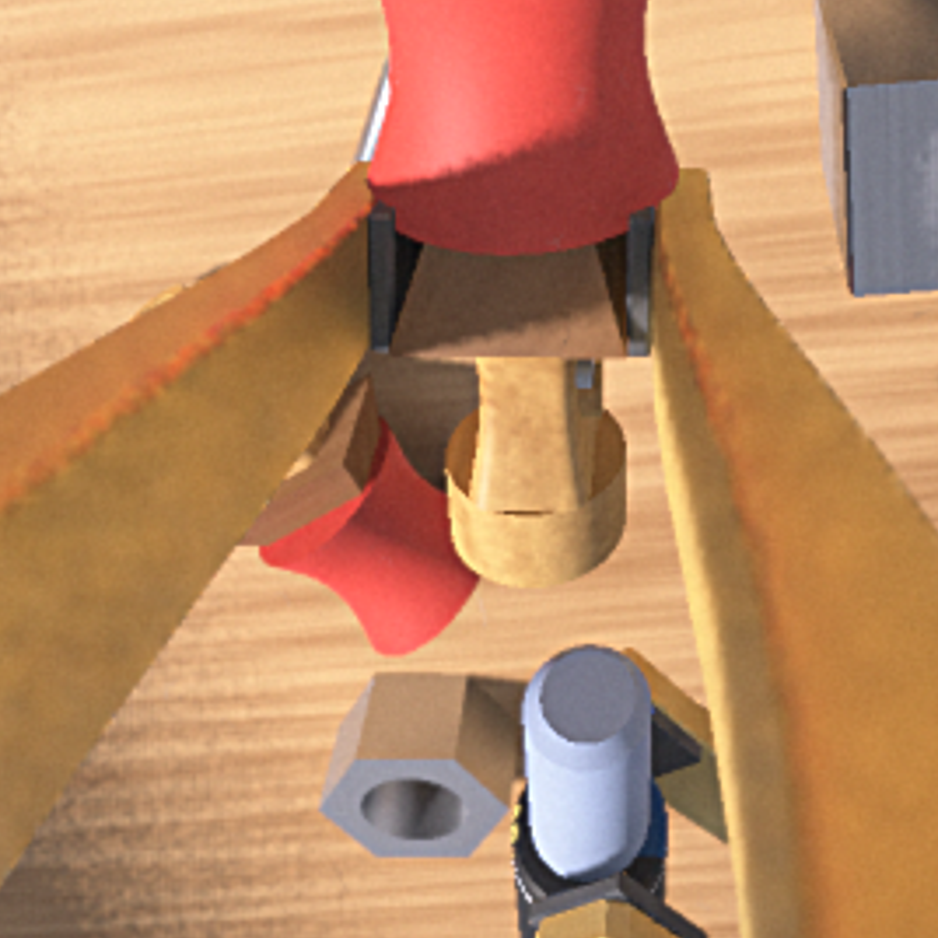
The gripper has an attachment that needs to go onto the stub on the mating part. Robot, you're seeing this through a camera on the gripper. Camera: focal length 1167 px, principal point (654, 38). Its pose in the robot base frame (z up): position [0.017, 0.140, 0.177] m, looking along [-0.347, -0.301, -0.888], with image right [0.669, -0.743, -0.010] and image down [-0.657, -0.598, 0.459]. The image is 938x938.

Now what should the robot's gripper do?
Tilt the attachment's rear end 8° toward the viewer, pivoting on its leading end. Shift the attachment 5.0 mm to the right and 12.5 mm toward the viewer. Then push it straight on.
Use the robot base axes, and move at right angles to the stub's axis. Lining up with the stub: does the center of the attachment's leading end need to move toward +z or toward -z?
+z
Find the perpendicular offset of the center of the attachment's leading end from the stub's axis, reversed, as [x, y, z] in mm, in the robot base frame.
[3.8, -5.2, 11.8]
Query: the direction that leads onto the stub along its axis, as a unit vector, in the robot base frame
[-0.75, -0.66, -0.05]
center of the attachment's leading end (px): (539, 518)
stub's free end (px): (587, 695)
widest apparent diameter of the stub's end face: 97 px
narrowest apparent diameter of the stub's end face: 93 px
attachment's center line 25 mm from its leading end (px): (532, 350)
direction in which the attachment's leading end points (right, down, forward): [0.00, 0.92, 0.38]
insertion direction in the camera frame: [-0.02, 0.87, 0.50]
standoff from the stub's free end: 16.6 mm
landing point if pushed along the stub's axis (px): (543, 603)
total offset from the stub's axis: 13.5 mm
